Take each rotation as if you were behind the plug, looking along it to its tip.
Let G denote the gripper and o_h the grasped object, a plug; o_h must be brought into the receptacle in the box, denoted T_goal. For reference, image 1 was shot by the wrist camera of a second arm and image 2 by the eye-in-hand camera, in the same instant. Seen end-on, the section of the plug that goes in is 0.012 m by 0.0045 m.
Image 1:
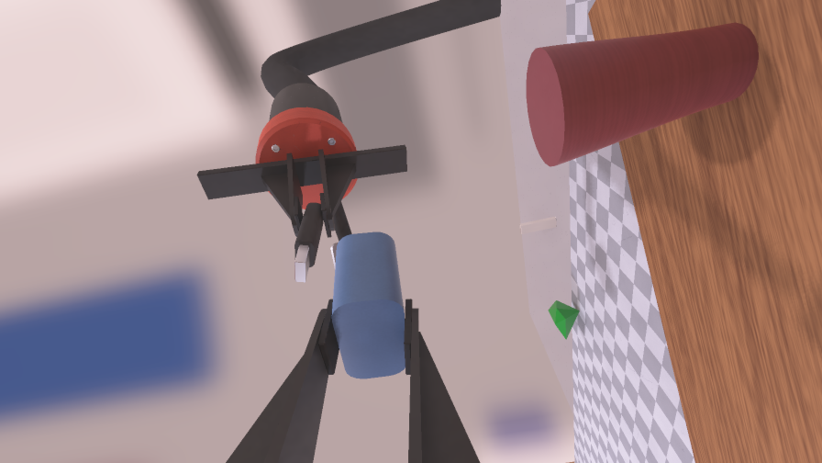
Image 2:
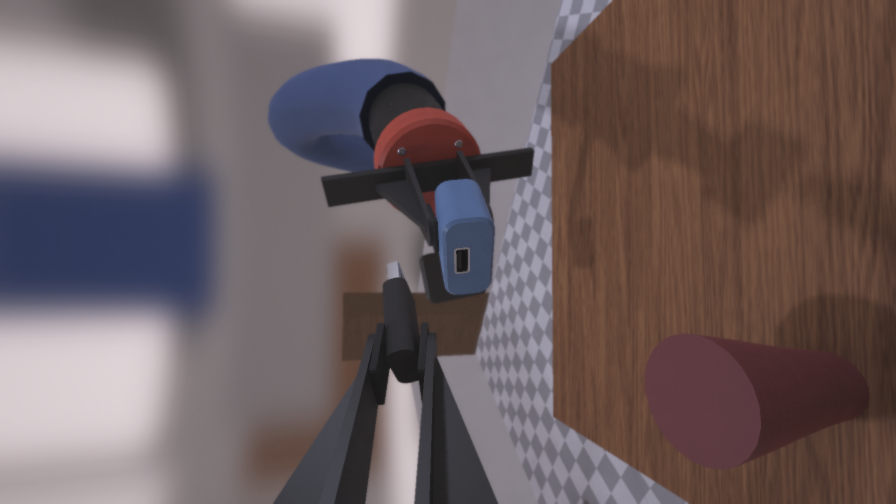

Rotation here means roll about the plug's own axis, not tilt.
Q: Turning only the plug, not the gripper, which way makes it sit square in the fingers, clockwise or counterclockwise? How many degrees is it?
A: Clockwise, 12°

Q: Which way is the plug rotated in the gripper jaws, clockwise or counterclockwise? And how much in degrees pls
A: Counterclockwise, 12°
